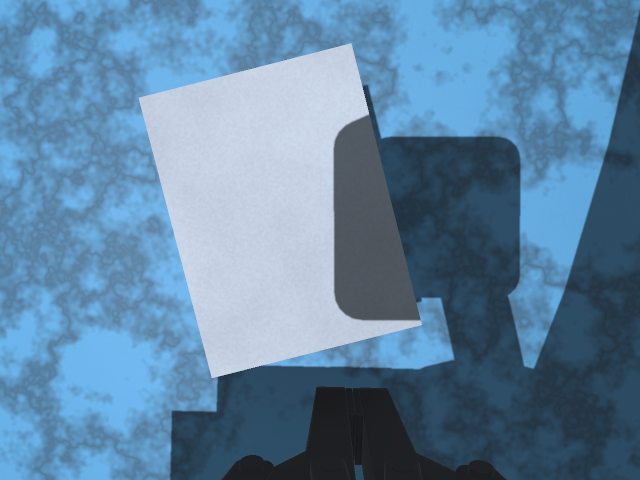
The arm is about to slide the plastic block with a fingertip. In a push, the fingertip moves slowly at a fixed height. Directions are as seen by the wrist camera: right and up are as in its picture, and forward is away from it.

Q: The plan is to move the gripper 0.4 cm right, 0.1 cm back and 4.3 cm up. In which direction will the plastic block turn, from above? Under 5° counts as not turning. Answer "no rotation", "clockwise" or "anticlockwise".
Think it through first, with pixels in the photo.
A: The push goes from (351, 410) to (365, 256).
In the photo, it goes mostly up.
The center of mass is at (287, 214).
The push's line passes right of the center of mass.
Pushing up, right of the center of mass, turns it counterclockwise.
Answer: anticlockwise

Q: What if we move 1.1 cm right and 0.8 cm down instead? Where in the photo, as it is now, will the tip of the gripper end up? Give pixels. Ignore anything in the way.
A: (392, 441)

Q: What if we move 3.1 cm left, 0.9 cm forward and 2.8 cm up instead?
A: (245, 305)
